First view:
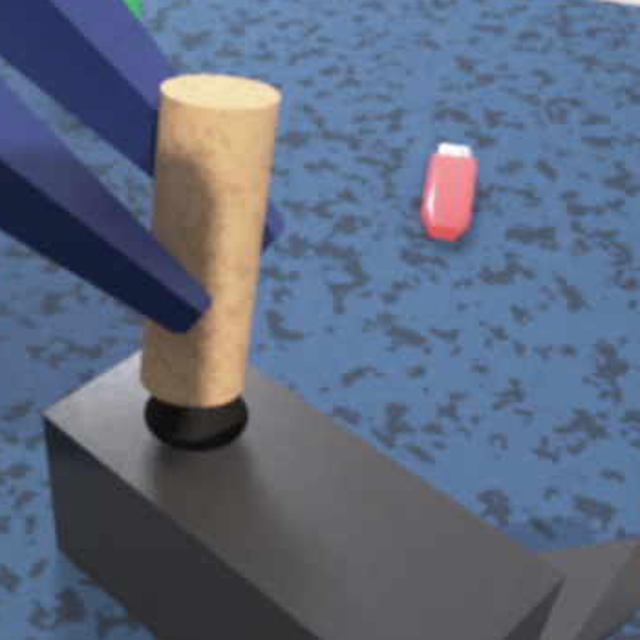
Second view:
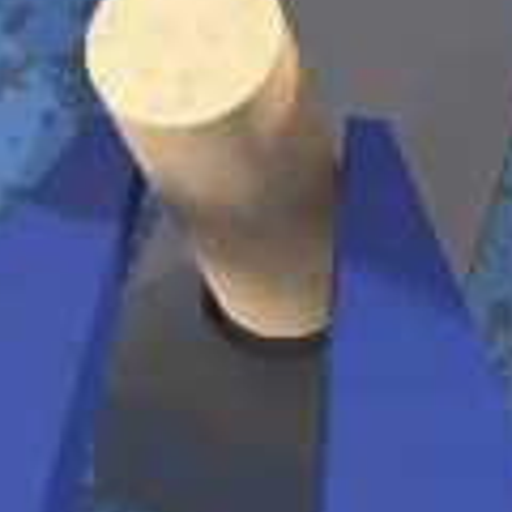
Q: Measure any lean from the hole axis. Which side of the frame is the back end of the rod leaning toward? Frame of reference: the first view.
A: Right
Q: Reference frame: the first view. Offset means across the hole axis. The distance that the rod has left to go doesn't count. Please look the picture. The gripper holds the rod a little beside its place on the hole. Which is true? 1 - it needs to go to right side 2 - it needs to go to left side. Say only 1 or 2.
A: 1
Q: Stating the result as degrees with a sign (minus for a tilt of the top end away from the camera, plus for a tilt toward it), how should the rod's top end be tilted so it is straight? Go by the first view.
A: +14°
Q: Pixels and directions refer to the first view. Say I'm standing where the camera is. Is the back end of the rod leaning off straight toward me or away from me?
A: Away
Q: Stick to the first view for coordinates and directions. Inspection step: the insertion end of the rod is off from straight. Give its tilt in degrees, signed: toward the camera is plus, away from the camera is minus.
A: 14°
